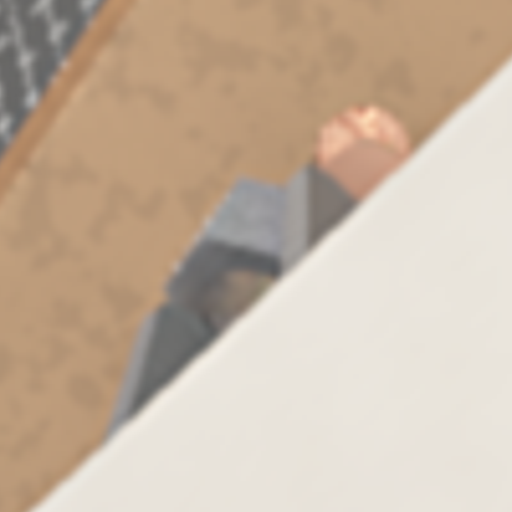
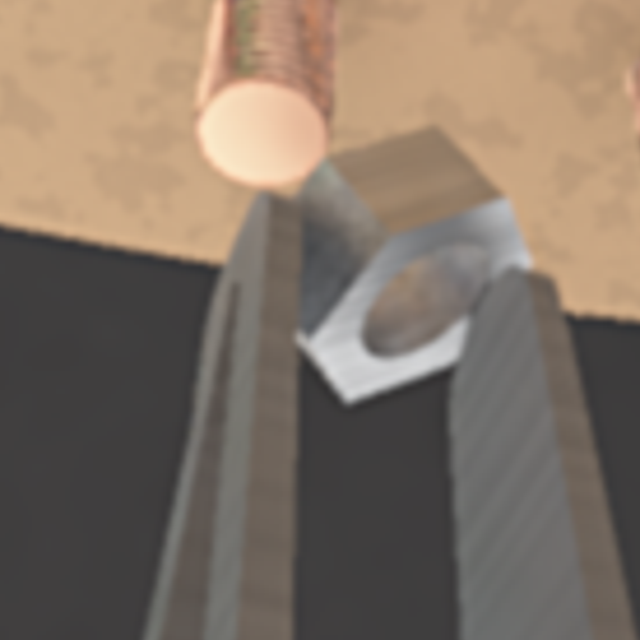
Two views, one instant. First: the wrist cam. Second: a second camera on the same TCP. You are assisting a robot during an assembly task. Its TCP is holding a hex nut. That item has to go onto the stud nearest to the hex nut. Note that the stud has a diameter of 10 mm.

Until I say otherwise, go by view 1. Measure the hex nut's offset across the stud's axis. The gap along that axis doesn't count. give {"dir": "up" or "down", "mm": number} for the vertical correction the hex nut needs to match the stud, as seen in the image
{"dir": "up", "mm": 4.7}
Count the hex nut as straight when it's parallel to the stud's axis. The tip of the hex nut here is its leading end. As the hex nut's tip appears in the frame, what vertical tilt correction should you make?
Tip tilted down
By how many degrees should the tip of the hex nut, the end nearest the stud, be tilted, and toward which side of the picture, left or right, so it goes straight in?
20° to the left
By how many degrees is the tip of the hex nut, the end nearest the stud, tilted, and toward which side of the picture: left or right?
20° to the right
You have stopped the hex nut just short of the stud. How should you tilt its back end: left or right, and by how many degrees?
Right, 20°
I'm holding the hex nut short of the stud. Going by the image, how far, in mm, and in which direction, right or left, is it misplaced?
6.3 mm, left
